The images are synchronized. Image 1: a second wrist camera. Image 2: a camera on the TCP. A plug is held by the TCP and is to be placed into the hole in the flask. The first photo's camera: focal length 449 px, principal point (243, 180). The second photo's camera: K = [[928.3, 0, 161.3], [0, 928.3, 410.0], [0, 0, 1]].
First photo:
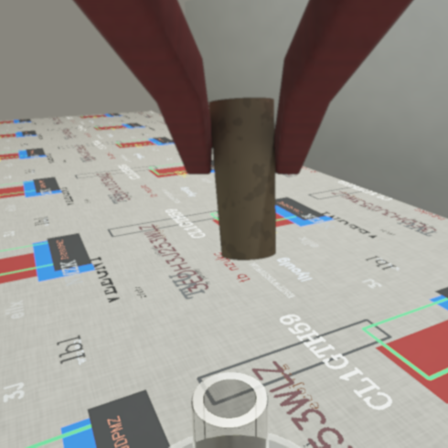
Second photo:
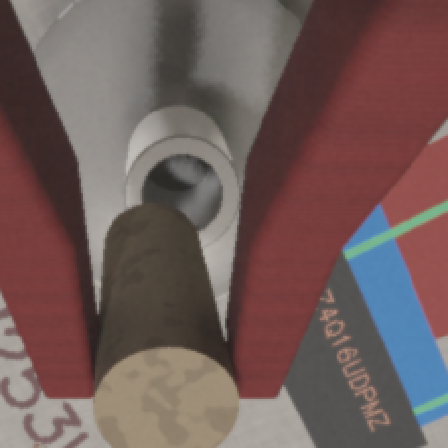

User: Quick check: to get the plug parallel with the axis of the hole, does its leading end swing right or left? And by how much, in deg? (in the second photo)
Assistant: 2 deg right

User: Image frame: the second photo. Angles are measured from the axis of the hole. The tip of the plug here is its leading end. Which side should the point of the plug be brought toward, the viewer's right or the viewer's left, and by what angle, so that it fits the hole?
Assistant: The viewer's right, 2°

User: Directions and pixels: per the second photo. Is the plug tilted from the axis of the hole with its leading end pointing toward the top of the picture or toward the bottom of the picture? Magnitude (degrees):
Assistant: 11 deg up

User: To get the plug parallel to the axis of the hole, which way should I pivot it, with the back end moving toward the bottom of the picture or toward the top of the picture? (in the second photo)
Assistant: up

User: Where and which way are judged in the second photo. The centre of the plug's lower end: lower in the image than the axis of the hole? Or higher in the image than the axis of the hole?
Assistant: higher

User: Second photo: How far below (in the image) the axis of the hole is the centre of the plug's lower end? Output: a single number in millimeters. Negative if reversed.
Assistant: -2.7
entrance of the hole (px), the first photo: (229, 397)
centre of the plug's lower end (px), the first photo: (248, 253)
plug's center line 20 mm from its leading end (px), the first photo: (244, 164)
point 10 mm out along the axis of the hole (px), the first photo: (229, 364)
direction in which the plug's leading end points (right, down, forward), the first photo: [0.05, 1.00, 0.08]
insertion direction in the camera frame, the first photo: [0.01, 0.96, 0.27]
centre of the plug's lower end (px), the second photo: (152, 248)
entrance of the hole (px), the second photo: (182, 195)
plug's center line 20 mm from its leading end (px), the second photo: (159, 332)
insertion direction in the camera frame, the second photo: [-0.01, -0.44, 0.90]
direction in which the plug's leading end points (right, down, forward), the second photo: [-0.05, -0.60, 0.80]
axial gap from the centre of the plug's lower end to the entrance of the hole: 41.3 mm
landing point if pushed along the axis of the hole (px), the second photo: (152, 179)
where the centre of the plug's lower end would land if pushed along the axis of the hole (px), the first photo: (249, 405)

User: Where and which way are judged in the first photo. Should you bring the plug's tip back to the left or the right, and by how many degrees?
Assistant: The left, 2°

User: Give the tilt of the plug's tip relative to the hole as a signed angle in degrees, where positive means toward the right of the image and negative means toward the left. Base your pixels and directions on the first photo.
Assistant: +2°

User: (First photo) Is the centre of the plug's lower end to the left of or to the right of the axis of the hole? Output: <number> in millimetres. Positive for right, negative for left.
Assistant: 5.0

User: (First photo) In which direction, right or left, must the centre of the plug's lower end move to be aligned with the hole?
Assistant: left
